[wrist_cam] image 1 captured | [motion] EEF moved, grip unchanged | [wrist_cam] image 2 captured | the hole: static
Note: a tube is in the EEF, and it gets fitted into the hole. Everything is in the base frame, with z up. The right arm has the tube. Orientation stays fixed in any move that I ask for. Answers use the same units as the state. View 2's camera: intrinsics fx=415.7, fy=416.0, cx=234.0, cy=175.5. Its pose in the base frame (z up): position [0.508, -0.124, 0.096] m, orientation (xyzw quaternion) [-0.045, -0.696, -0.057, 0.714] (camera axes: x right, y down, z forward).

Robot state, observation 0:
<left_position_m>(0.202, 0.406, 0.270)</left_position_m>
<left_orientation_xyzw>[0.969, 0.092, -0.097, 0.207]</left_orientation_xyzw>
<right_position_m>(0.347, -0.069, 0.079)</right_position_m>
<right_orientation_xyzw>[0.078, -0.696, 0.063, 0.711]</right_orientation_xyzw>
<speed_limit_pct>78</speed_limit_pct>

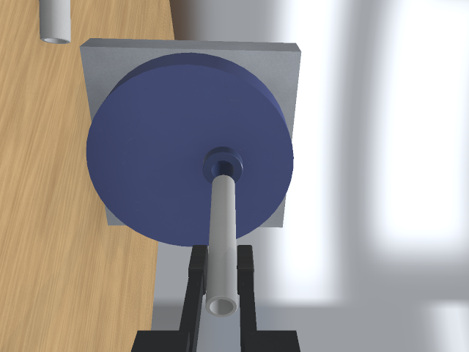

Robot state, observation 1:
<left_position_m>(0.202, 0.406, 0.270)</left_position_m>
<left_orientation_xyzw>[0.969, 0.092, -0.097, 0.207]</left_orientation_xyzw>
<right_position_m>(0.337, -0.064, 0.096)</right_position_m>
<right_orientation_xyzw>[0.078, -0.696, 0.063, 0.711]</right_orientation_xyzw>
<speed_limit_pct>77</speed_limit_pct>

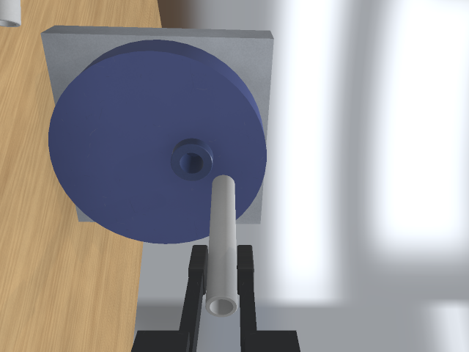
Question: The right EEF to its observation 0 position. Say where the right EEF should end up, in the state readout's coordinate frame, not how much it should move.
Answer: (0.347, -0.069, 0.079)
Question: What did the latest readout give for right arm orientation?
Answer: [0.078, -0.696, 0.063, 0.711]
